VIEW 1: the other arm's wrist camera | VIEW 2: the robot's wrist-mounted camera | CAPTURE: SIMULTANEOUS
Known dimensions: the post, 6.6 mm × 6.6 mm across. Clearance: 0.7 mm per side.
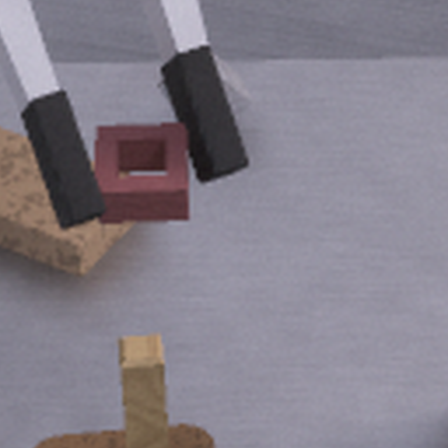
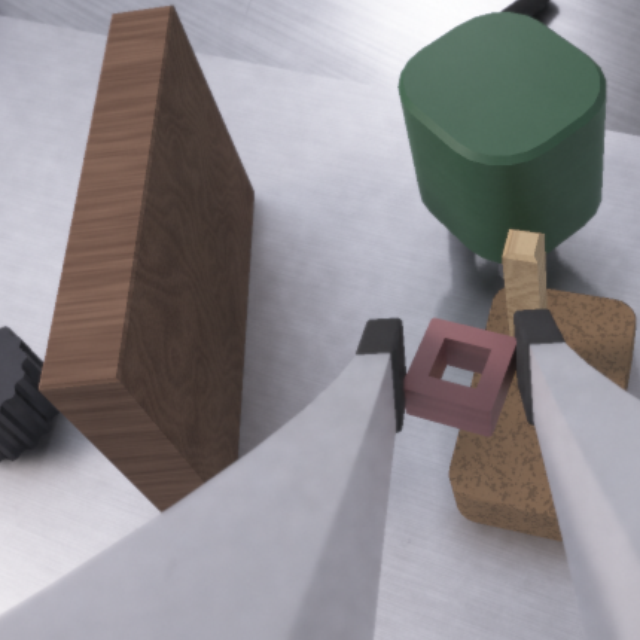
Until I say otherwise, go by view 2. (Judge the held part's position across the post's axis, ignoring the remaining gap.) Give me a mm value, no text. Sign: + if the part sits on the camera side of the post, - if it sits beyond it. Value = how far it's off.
30.5
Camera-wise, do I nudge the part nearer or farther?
farther
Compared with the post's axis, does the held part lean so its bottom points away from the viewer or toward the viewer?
toward
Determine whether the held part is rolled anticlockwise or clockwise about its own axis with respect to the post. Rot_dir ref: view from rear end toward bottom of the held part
clockwise
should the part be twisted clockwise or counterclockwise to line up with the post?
counterclockwise
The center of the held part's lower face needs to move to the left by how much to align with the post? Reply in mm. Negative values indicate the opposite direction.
-13.7
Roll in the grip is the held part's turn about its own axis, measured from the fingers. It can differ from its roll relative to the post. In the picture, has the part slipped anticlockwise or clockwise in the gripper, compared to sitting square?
clockwise
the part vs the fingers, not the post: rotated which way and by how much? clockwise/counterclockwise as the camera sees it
clockwise, 22°
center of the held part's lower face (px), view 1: (144, 189)
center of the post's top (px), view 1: (140, 346)
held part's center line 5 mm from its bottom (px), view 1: (142, 168)
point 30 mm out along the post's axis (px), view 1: (129, 192)
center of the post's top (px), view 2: (523, 243)
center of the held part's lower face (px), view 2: (461, 389)
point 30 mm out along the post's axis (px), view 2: (515, 135)
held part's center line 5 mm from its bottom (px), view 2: (460, 372)
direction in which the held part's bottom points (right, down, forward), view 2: [0.08, 0.67, 0.74]
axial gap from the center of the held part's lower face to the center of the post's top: 3.8 mm
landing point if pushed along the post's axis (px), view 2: (464, 399)
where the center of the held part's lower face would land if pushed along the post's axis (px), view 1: (145, 207)
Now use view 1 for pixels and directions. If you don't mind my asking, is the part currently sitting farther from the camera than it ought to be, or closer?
farther
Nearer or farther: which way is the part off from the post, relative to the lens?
Farther
